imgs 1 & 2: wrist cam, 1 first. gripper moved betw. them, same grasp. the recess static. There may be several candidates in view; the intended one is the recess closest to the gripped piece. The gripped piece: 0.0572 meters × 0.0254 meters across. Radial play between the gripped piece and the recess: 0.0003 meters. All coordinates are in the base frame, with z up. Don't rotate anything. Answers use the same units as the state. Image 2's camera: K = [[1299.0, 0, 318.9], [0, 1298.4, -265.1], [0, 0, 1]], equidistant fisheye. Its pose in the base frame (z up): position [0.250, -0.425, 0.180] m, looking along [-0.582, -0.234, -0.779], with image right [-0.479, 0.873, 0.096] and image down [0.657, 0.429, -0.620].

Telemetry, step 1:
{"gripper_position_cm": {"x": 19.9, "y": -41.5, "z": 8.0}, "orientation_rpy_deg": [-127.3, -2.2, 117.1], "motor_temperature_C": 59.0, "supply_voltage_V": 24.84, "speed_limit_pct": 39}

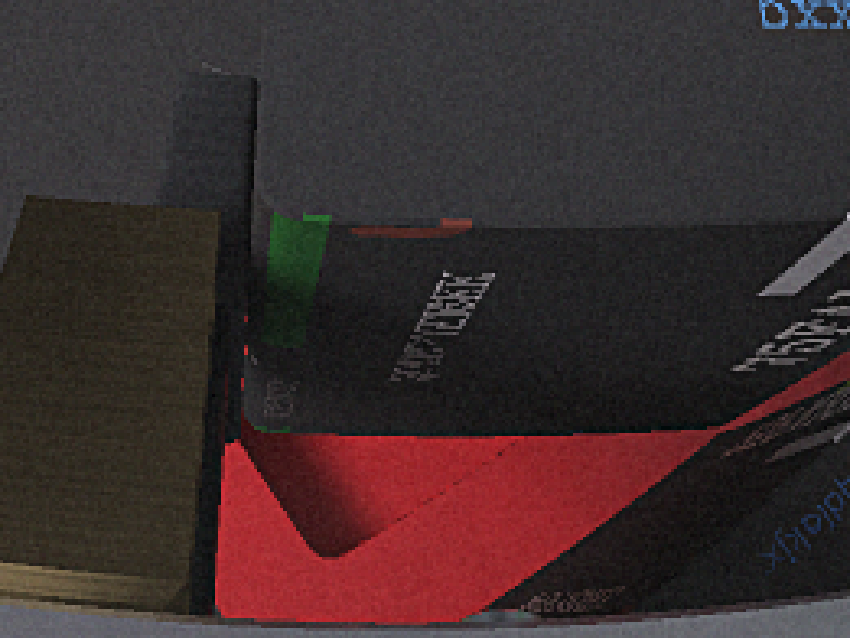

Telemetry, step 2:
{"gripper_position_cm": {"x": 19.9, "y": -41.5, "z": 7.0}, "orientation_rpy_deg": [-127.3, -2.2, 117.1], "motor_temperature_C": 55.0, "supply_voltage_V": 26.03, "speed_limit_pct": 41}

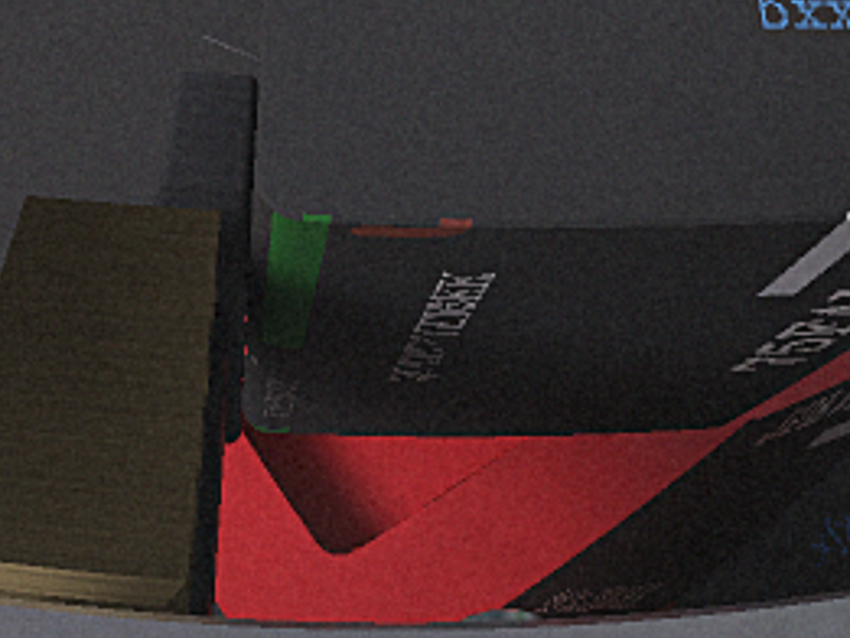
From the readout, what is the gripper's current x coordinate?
19.9

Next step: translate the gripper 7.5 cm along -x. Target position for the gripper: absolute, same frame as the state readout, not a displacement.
{"x": 12.4, "y": -41.5, "z": 7.0}
